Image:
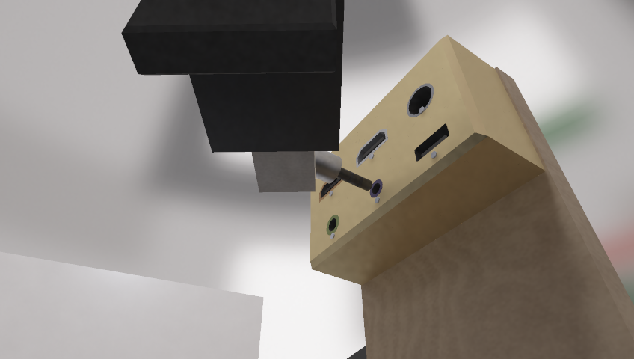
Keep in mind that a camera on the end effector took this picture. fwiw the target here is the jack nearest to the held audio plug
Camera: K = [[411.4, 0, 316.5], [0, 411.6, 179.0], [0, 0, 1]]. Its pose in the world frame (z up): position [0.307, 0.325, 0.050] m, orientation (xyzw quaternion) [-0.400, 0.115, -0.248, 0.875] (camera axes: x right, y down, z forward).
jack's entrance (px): (376, 188)
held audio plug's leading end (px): (370, 186)
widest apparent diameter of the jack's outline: 12 px
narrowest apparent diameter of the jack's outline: 7 px
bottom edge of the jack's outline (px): (373, 194)
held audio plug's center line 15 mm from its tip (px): (330, 168)
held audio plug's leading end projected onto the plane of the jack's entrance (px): (374, 188)
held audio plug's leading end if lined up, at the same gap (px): (371, 186)
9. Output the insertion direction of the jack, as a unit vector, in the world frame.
[1.00, 0.03, 0.00]
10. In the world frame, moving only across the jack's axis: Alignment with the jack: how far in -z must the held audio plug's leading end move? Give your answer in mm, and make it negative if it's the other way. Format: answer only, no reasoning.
0
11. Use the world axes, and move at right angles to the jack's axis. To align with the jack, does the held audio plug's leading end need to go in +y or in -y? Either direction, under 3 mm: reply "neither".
neither
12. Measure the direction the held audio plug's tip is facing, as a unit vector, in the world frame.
[1.00, 0.03, 0.00]
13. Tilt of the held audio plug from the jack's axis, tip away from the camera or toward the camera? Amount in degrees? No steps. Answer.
0 degrees
